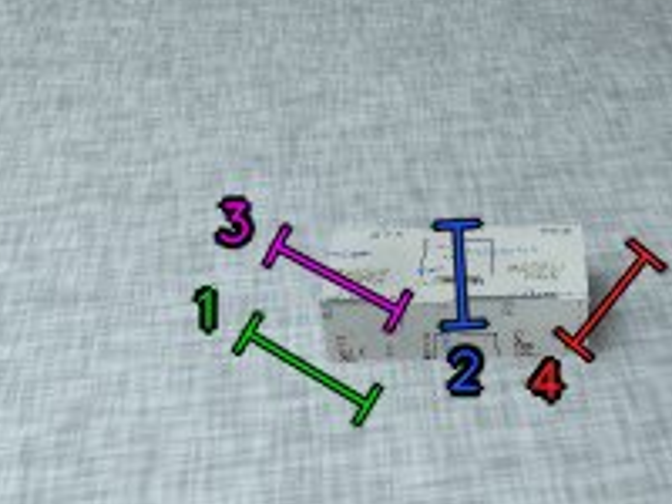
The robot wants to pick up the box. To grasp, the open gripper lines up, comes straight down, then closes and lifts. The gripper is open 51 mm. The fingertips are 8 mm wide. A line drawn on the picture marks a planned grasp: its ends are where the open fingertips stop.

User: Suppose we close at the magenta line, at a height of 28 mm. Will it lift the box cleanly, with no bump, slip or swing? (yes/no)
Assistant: no
